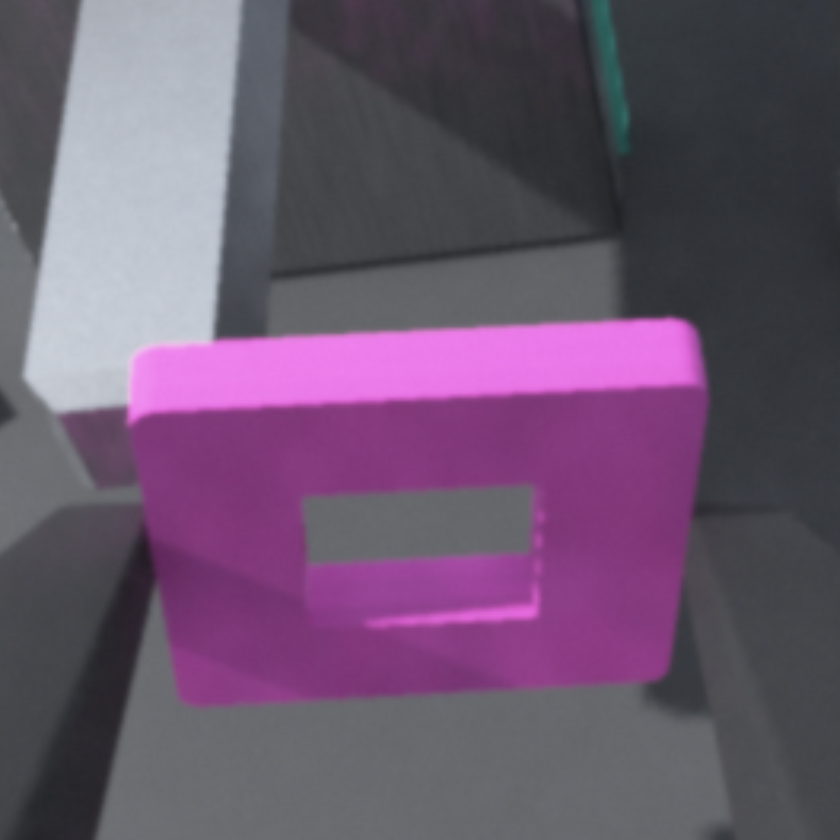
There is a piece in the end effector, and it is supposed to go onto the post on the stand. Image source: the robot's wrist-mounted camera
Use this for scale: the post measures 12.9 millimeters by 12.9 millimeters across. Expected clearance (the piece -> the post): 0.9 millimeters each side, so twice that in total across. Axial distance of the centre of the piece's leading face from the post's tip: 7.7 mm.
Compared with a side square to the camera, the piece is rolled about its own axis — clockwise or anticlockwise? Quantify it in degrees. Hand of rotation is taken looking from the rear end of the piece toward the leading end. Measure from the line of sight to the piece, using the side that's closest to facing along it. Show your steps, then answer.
Across its leading end, its midline runs from [157, 508] to [676, 481]
Square to the camera, that would run from [157, 513] to [676, 476]
So it's rolled about 2° clockwise
Answer: Clockwise, 2°
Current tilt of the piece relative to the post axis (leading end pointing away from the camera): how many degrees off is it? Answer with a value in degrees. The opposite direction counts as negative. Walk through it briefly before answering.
If it were straight, the piece would be seen about 56° from end-on
It's seen about 55° from end-on
Its rear end leans 56 - 55 = 1° nearer to the camera, so its leading end points further from the camera
Answer: 1
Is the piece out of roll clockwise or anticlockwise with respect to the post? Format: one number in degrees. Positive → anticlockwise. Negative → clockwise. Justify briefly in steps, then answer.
Across its leading end, its midline runs from [157, 508] to [676, 481]
Matched to the post, that would run from [165, 534] to [675, 453]
So it's rolled about 10° clockwise
Answer: -10
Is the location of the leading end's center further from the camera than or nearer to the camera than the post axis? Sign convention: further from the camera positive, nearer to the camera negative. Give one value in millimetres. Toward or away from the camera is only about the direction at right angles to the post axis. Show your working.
Leading end at [417, 494], post at [141, 444]
Gap along the axis ≈ 7.7 mm
Pushed straight on, it lands at [418, 398]
Its miss has a component of 61.7 px nearer to the camera
Scale that way ≈ 8.8 px/mm
Offset = 61.7 / 8.8 = 7.0 mm
Answer: -7.0
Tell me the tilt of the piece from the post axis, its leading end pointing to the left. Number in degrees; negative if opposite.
4
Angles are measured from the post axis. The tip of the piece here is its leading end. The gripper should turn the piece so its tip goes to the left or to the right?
So the tip goes to the right.
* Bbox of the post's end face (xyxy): [55, 397, 225, 489]
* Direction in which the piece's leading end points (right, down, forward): [-0.06, -0.75, 0.66]
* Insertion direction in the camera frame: [0.00, -0.76, 0.65]
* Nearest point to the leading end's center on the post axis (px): [131, 540]
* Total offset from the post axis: 19.6 mm
